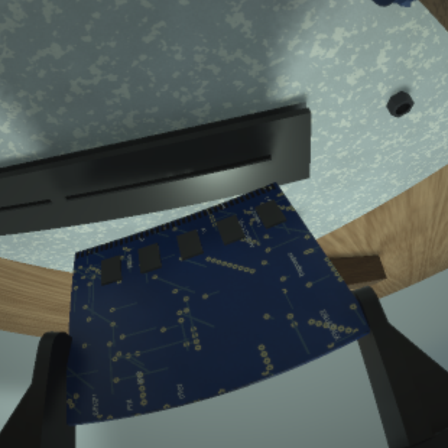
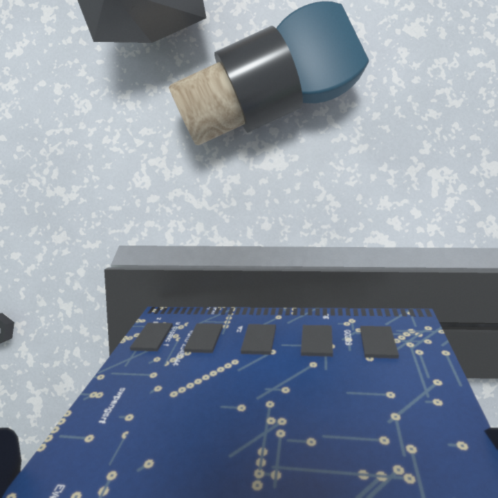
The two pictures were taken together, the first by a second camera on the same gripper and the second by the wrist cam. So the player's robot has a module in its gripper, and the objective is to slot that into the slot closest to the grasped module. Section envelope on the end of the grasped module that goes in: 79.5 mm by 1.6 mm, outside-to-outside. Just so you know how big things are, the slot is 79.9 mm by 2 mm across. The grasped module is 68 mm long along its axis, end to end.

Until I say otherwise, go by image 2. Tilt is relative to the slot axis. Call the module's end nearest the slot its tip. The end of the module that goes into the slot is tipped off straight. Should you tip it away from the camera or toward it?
away
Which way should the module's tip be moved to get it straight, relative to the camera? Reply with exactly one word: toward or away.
away
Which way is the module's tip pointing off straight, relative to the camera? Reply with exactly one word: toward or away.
toward
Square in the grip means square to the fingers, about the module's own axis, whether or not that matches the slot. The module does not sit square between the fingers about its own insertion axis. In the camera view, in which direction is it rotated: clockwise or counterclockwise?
Counterclockwise
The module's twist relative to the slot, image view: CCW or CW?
CCW
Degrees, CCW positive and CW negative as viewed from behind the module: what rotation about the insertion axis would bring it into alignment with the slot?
-4°
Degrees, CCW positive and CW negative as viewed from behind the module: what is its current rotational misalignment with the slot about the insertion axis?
4°
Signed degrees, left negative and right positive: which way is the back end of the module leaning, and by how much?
-9°
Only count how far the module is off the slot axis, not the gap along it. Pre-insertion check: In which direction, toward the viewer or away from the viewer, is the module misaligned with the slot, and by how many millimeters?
Toward the viewer, 9.0 mm
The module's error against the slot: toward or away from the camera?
Toward
